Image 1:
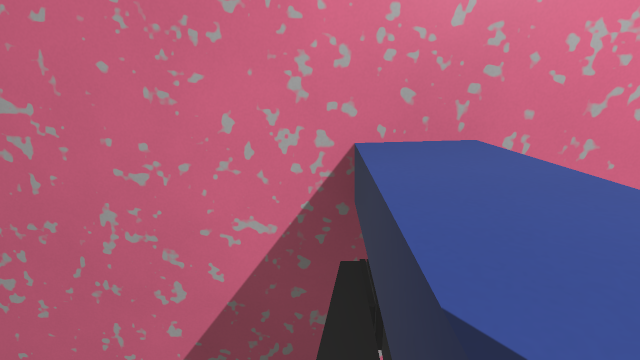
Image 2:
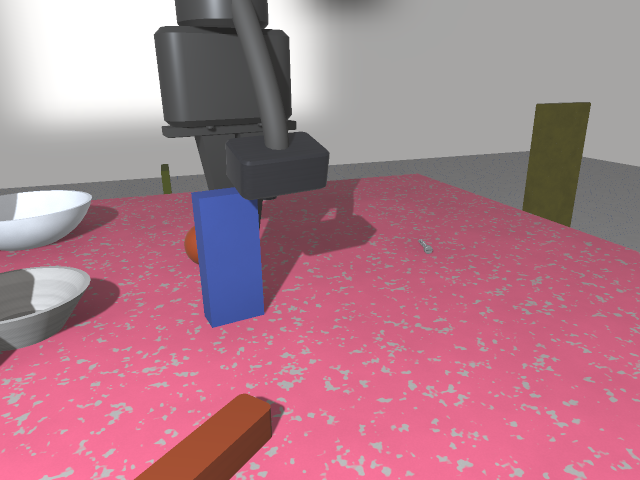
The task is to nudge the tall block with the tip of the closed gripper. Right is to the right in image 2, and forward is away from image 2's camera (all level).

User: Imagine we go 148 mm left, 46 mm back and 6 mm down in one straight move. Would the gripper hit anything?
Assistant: Yes.
